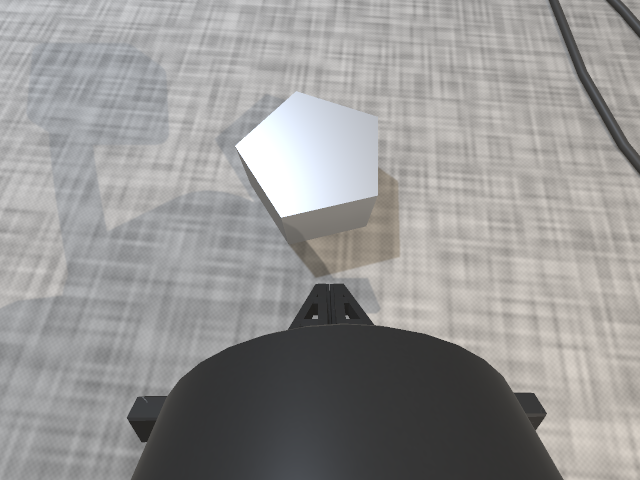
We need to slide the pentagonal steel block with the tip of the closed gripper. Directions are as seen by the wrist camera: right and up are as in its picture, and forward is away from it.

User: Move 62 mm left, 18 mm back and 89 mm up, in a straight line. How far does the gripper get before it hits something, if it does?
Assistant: All the way

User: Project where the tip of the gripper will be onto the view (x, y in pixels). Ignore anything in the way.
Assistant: [141, 26]

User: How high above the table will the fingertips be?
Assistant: 71 mm
